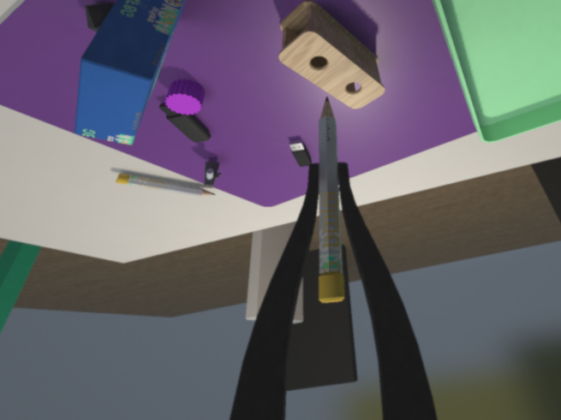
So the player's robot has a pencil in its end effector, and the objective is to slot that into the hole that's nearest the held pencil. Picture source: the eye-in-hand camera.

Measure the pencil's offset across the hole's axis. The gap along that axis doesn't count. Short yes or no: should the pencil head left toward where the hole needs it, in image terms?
Yes
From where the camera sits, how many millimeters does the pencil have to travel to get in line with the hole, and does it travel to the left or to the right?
3 mm, to the left
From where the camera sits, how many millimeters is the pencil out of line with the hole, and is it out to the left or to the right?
3 mm, to the right
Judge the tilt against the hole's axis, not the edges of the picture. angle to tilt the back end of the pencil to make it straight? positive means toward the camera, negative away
+5°
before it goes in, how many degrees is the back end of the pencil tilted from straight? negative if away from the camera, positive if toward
-5°
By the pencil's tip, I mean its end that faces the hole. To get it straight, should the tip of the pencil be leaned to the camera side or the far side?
Lean it 5° to the far side.
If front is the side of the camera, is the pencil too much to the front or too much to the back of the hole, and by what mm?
Too much to the front, 2 mm.
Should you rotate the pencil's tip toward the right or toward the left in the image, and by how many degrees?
Toward the left, 2°
